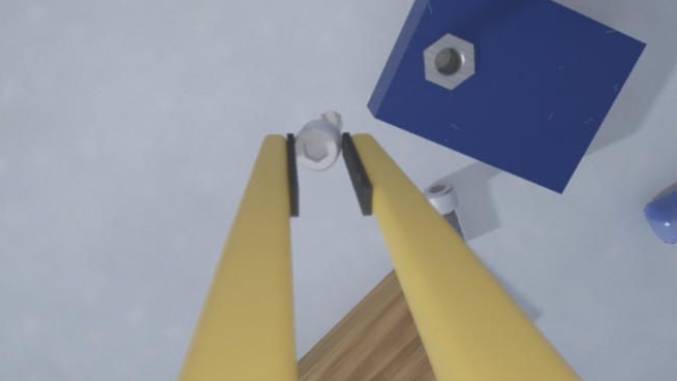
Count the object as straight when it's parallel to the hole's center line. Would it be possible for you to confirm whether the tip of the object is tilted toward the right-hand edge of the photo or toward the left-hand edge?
It is tilted toward the right-hand edge.
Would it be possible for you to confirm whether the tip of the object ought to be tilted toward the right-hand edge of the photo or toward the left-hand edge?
It ought to be tilted toward the left-hand edge.
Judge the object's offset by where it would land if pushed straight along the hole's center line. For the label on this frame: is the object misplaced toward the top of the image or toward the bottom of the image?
Bottom
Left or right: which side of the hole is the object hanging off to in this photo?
left
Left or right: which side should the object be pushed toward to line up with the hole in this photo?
right
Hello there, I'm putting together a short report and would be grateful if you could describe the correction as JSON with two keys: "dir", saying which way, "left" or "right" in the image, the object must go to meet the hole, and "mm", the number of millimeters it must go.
{"dir": "right", "mm": 41}
